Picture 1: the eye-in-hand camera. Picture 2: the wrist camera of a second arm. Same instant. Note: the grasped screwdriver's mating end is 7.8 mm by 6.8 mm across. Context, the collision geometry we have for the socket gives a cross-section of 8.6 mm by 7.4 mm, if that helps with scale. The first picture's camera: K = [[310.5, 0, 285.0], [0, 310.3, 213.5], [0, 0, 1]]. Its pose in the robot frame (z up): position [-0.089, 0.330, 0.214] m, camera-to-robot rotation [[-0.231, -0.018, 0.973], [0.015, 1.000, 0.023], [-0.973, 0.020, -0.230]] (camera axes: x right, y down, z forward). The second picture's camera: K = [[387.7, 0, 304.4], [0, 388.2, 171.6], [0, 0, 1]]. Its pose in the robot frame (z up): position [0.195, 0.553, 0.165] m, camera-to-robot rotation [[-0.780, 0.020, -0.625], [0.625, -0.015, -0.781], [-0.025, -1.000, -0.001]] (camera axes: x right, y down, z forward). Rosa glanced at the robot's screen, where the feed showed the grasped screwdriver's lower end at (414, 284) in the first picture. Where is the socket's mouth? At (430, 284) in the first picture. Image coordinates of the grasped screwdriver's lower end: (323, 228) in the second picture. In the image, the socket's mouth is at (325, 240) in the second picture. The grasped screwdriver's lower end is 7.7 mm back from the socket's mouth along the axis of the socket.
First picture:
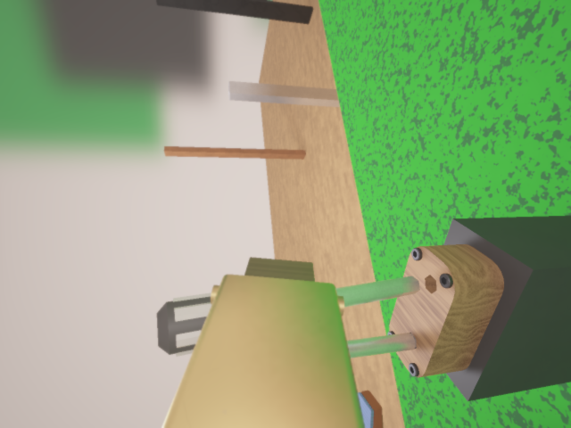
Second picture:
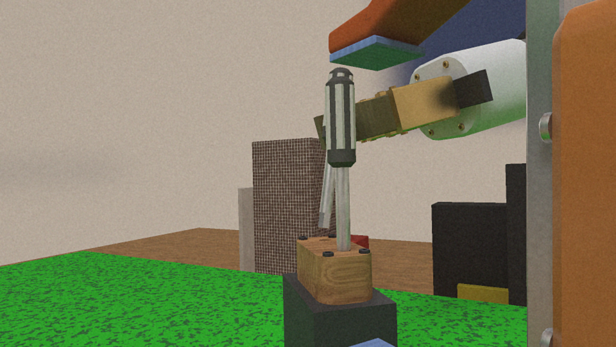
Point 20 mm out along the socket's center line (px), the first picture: (390, 287)
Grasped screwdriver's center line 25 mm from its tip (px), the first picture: (368, 292)
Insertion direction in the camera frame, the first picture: [0.97, -0.02, 0.23]
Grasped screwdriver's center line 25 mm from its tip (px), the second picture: (328, 189)
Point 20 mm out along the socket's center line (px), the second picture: (324, 209)
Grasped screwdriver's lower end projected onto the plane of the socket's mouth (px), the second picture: (324, 240)
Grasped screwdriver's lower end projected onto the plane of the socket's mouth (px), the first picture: (429, 283)

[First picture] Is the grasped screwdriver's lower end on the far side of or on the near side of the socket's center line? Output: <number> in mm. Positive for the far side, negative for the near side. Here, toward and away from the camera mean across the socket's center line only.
1

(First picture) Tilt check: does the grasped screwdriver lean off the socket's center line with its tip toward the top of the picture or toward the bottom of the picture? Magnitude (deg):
4° up

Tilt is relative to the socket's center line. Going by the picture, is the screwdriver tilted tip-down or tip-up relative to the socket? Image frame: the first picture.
tip-up

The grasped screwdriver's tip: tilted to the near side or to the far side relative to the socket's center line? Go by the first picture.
Far side

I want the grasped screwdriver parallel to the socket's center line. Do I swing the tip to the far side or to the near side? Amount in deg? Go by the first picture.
9° to the near side

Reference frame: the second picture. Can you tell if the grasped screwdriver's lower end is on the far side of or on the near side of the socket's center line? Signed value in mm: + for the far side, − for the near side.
0

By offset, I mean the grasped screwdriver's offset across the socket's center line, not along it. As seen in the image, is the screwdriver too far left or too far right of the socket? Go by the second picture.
Too far left

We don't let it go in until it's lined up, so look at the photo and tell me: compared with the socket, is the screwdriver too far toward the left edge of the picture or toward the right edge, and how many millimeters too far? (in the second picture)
Toward the left edge, 1 mm

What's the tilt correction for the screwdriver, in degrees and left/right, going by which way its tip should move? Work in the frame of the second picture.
8° right

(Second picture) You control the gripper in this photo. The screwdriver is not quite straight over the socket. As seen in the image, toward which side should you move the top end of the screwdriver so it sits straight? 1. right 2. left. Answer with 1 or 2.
2
